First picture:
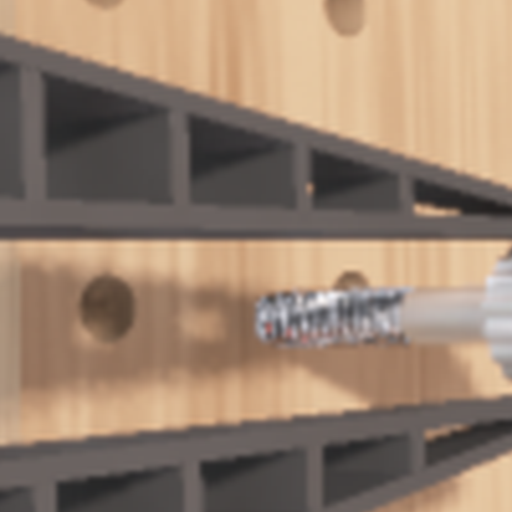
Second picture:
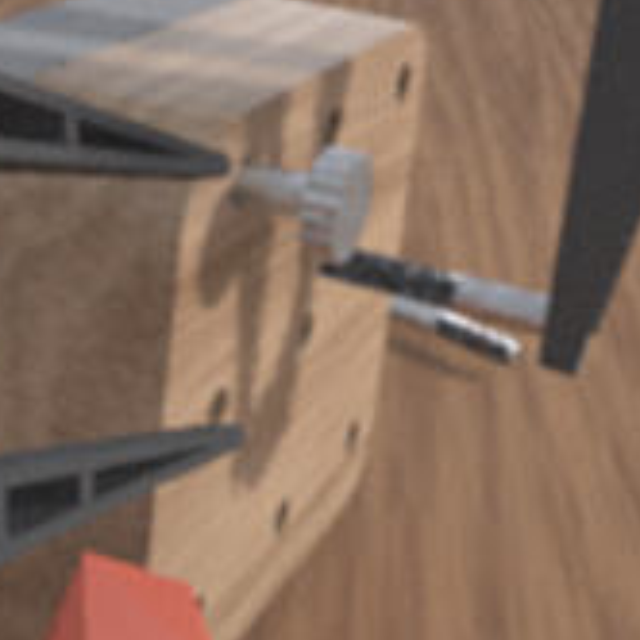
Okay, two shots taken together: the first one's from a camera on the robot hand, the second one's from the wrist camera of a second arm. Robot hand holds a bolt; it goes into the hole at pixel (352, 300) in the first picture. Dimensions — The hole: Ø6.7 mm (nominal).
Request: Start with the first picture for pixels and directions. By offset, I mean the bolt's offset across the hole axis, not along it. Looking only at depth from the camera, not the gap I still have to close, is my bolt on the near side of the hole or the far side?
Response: It's on the near side.
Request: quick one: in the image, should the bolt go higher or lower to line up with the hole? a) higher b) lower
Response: a
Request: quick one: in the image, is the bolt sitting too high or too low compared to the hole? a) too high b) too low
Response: b
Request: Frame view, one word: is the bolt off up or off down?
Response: down
